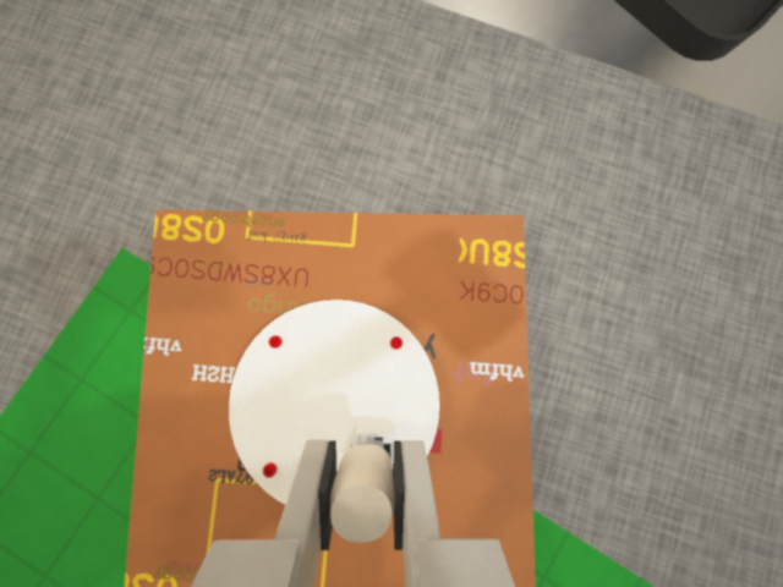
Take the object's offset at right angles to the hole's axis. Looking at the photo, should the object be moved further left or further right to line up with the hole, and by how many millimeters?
Further right, 2.8 mm
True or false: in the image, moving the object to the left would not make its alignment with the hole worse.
False
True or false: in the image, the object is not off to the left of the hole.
False
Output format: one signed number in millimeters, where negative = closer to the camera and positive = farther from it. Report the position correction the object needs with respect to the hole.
2.3
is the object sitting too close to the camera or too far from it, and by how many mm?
too close to the camera, 2.3 mm
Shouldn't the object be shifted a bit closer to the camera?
No
